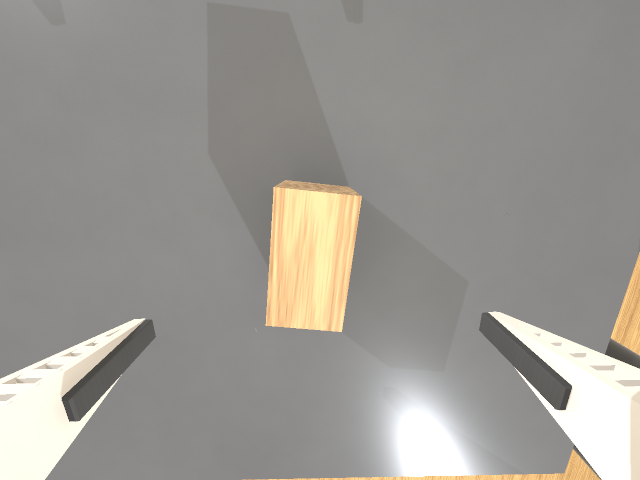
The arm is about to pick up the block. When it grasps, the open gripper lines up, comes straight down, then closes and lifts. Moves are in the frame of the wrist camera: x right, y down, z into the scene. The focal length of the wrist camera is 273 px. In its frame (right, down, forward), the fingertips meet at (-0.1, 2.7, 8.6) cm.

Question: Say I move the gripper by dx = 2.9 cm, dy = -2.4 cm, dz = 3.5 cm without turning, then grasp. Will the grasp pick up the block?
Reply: Yes

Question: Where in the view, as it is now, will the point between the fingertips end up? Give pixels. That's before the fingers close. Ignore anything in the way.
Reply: (384, 245)

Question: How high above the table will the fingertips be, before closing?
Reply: 1.6 cm

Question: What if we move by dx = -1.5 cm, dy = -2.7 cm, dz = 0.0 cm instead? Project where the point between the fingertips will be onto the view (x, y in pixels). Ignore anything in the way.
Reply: (270, 238)

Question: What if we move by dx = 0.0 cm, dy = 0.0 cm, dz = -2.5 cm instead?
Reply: (317, 359)

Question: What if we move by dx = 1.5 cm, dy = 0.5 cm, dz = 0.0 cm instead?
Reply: (365, 339)

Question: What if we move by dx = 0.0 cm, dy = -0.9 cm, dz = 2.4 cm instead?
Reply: (318, 283)
